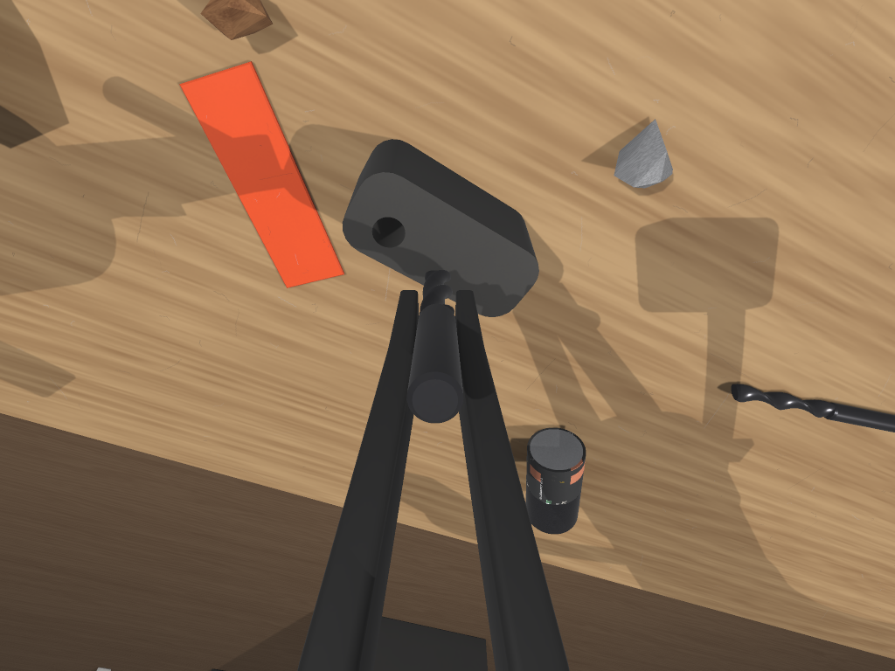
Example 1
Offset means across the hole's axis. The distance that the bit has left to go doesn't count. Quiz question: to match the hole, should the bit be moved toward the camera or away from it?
Toward it

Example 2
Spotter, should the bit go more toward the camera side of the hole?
Yes

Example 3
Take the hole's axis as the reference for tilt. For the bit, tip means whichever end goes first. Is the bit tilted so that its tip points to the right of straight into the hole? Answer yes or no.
yes

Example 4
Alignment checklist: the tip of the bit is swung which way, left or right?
right

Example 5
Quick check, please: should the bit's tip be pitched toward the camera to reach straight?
Yes

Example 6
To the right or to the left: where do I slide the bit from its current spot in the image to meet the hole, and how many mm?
To the left, 20 mm

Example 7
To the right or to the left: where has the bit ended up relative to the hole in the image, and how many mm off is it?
To the right, 20 mm

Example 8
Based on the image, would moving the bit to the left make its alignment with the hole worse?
No
